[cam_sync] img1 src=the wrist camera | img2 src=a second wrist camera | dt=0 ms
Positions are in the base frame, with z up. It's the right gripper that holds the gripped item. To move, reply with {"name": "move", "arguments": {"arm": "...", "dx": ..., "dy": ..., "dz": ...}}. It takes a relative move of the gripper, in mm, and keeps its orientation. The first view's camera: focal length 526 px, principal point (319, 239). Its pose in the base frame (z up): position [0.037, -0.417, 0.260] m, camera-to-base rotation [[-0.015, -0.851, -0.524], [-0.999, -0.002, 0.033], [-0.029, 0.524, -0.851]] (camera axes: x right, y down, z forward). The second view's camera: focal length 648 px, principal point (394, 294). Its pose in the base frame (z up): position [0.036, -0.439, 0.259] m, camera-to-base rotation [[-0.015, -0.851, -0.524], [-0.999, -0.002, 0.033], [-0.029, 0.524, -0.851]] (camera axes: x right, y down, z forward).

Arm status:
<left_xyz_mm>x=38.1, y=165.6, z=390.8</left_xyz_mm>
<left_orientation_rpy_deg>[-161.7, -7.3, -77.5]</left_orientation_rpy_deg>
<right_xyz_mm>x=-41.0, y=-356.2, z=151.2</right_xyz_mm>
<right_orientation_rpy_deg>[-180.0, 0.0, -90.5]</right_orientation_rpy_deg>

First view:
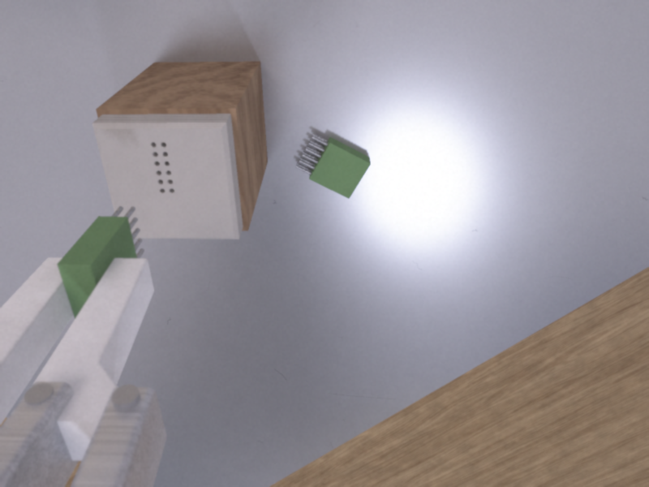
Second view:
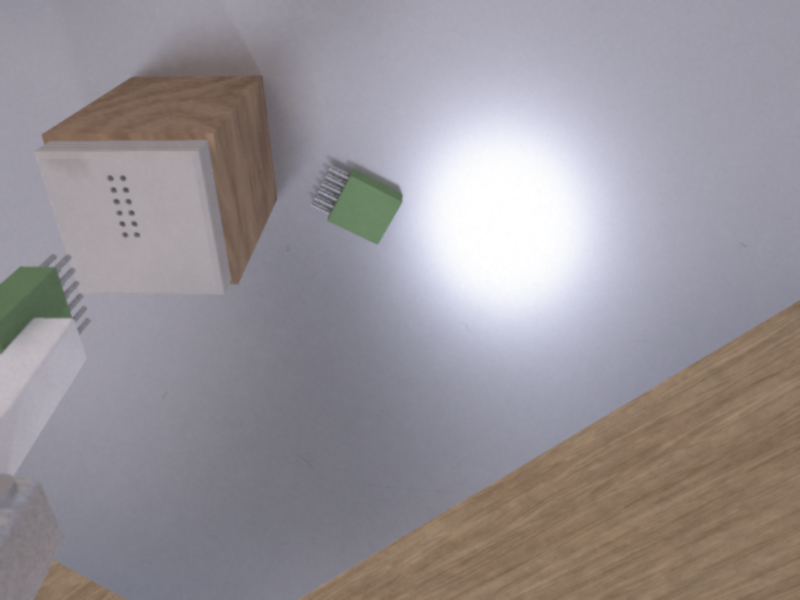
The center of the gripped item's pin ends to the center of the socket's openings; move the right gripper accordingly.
{"name": "move", "arguments": {"arm": "right", "dx": 3.6, "dy": 1.8, "dz": -39.0}}

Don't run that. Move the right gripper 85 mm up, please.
{"name": "move", "arguments": {"arm": "right", "dx": 0.0, "dy": 0.0, "dz": 85.0}}

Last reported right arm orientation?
[-180.0, 0.0, -90.5]
